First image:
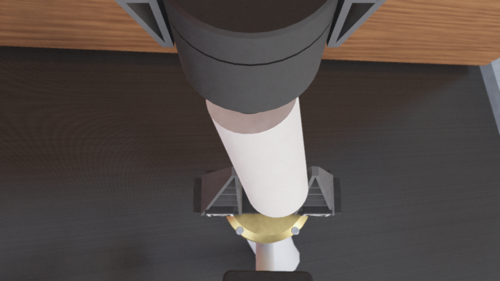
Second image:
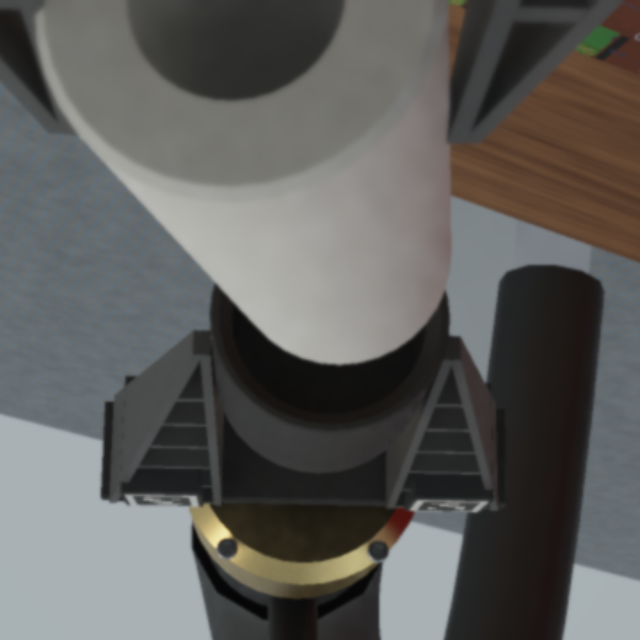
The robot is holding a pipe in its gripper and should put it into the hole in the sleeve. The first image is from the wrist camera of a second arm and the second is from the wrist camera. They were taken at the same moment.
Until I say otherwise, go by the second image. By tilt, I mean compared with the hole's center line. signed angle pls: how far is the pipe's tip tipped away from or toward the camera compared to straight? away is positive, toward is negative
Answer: +9°
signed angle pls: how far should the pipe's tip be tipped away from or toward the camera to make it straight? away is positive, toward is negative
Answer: -9°
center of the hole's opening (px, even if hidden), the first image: [250, 48]
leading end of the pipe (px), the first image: [251, 93]
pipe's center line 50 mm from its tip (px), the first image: [269, 157]
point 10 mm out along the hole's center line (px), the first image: [250, 66]
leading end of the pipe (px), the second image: [340, 255]
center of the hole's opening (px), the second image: [330, 314]
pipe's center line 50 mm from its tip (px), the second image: [295, 143]
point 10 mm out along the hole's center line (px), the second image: [334, 295]
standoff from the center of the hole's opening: 27.4 mm
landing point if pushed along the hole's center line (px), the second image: [328, 314]
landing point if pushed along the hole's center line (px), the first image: [251, 48]
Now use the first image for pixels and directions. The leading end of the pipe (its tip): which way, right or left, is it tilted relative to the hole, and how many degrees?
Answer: Left, 9°
